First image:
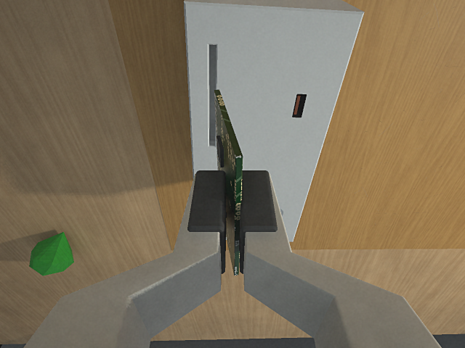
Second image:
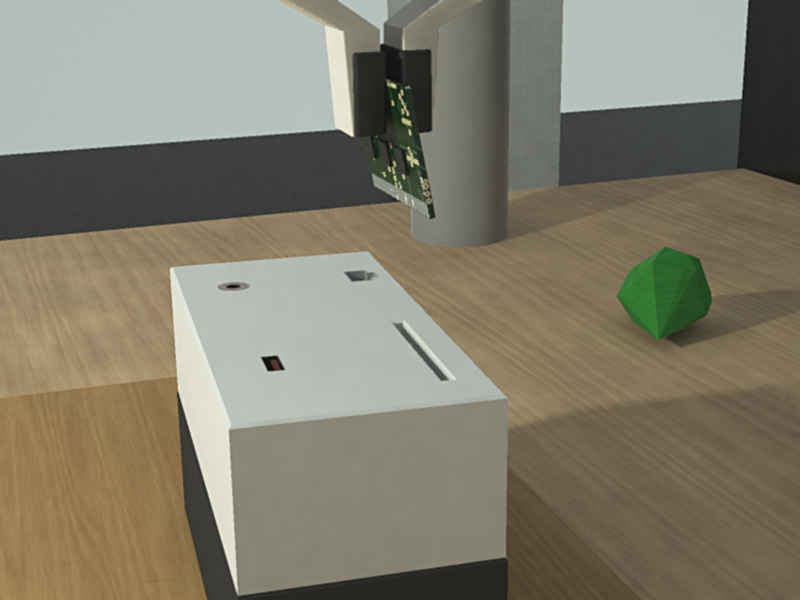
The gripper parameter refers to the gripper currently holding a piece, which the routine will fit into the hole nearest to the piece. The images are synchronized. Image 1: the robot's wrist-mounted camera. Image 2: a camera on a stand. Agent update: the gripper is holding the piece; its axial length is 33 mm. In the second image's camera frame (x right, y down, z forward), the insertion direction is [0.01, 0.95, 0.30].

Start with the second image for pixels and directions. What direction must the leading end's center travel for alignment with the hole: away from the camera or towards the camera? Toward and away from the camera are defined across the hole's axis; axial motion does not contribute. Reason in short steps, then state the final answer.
The second image: leading end at (402, 201), hole at (421, 348)
The first image: leading end at (219, 154), hole at (212, 102)
Let g be the gap along the axis, d the offset away from the second image's camera, and s the offset to the right in the second image
s ≈ -4.7 mm
In the second image it looks 39.3 mm out along the axis: 0.94 g + 0.33 d = 39.3
In the first image it looks 17.7 mm out along the axis: 0.43 g + 0.89 d - 0.14 s = 17.7
Solving: g = 42.3 mm, d = -1.3 mm
Final answer: Away

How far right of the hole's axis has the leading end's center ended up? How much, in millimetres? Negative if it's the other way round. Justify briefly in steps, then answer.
Leading end at (402, 201), hole at (421, 348)
Gap along the axis ≈ 42.0 mm
Pushed straight in, it lands at (404, 350)
Its miss has a component of 16.9 px left
Scale that way ≈ 3.62 px/mm
Offset = 16.9 / 3.62 = 4.7 mm
Final answer: -4.7

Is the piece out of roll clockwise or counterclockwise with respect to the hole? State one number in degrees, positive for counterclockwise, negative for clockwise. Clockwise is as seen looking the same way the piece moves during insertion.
3

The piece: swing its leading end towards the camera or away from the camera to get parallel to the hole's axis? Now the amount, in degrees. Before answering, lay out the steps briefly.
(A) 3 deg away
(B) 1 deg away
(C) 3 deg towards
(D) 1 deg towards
If it were straight, the piece would be seen about 77° from end-on
It's seen about 76° from end-on
Its tail end leans 77 - 76 = 1° towards the camera, so its leading end points away from the camera
Final answer: D

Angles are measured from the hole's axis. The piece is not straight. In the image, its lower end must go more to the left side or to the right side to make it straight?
left

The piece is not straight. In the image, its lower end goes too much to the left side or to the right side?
right
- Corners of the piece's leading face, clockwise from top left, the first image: (214, 91), (219, 90), (222, 200), (218, 201)
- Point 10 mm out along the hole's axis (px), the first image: (210, 112)
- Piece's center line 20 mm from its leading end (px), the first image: (228, 194)
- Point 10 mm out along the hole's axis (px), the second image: (421, 314)
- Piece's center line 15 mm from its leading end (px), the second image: (391, 146)
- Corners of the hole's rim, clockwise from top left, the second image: (392, 321), (402, 320), (454, 378), (442, 380)
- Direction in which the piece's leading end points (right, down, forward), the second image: [0.19, 0.93, 0.32]
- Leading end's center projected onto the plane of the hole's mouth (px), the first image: (222, 102)
